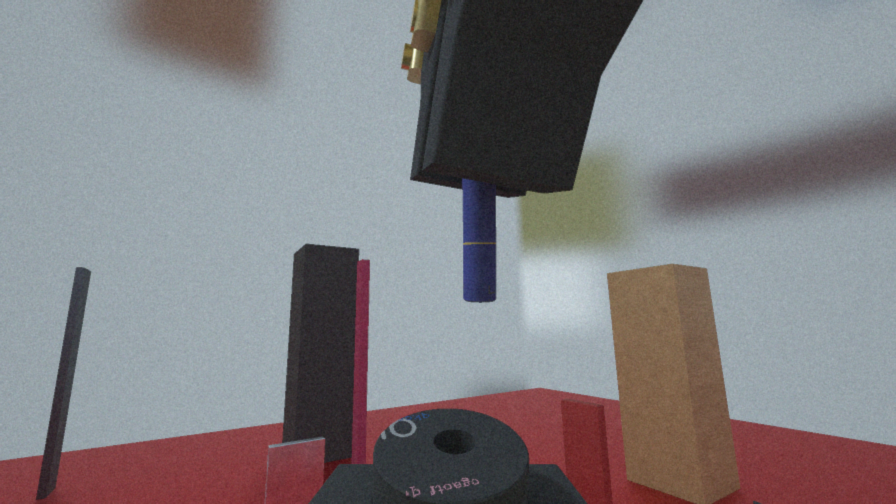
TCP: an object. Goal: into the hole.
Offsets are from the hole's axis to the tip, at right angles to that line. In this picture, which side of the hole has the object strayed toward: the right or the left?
It has strayed toward the right.
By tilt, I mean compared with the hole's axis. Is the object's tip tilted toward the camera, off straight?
Yes.
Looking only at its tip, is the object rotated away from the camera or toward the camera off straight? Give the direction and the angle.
Toward the camera, 4.8°
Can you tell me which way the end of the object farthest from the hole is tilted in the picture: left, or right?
Left
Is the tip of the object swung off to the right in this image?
Yes.
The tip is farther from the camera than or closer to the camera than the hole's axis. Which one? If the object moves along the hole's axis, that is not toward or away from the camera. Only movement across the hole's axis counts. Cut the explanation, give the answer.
Farther
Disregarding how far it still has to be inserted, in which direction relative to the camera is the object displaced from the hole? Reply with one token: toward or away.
away
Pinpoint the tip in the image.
[479, 300]
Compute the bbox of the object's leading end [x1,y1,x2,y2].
[463, 298, 496, 303]
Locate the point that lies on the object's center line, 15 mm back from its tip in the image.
[479, 193]
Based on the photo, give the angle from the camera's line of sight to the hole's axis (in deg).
58.5°
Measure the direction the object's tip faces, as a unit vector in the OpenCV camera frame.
[0.01, 1.00, 0.01]
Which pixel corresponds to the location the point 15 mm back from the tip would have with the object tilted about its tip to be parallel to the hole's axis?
[483, 192]
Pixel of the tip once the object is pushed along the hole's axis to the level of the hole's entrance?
[475, 439]
